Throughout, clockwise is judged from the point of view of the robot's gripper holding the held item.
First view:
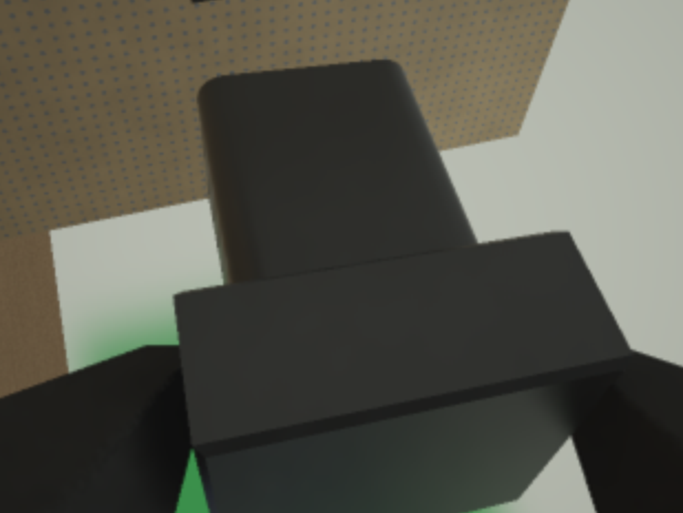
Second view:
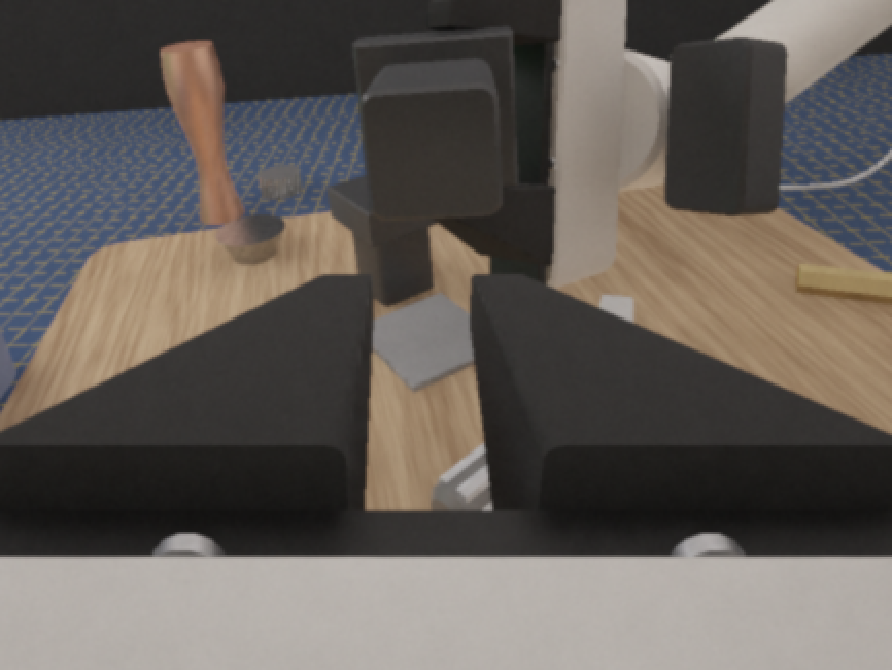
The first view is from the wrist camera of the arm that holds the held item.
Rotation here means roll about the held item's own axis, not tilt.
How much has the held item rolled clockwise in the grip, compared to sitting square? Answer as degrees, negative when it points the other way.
5
